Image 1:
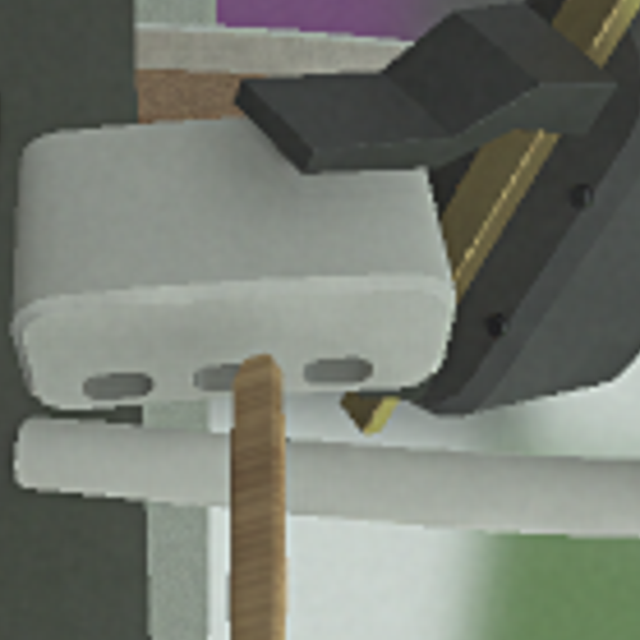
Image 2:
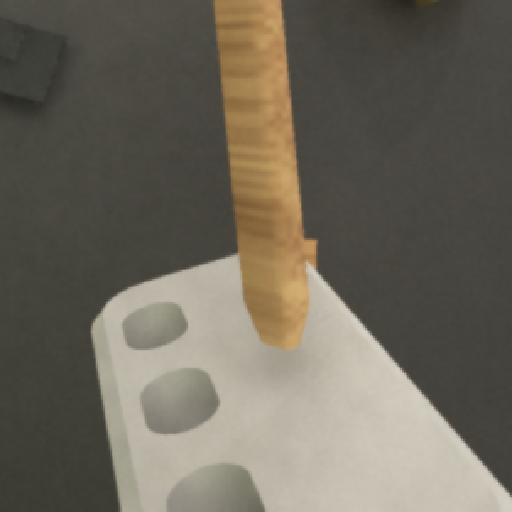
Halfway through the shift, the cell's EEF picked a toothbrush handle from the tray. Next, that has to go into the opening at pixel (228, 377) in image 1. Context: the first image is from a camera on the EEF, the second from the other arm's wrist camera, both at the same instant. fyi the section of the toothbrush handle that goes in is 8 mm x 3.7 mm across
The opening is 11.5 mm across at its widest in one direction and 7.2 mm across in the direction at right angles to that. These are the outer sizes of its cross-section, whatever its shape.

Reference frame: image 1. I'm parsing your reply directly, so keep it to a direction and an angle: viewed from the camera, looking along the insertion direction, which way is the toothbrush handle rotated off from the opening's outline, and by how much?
counterclockwise 26°

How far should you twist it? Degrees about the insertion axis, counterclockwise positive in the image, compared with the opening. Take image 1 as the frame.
-26

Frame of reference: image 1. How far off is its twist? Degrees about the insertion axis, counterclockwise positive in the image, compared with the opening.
+26

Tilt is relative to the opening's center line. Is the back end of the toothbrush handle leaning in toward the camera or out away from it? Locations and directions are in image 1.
toward

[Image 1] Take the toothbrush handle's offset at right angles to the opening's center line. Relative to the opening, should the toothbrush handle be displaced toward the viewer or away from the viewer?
Away from the viewer

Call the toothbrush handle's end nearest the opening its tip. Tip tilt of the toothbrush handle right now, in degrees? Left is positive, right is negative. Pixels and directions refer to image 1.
-4°

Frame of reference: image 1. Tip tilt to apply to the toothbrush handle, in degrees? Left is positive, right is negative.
+4°

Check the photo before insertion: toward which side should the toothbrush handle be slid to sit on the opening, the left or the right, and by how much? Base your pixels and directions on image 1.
The left, 4.8 mm

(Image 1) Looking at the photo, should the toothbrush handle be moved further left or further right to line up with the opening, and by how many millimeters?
Further left, 4.8 mm

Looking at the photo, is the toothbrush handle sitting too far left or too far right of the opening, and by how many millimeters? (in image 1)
Too far right, 4.8 mm
